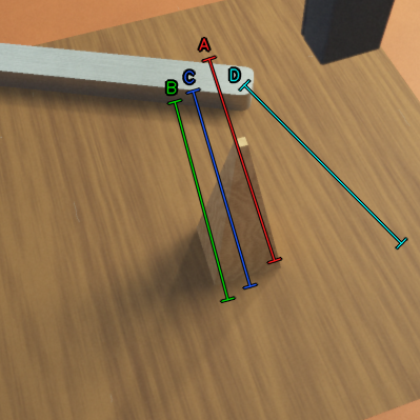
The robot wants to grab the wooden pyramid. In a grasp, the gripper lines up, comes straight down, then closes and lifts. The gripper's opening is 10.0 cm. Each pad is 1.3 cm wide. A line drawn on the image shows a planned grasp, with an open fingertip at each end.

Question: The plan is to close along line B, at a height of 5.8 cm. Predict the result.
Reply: The fingers miss it, and close on air.
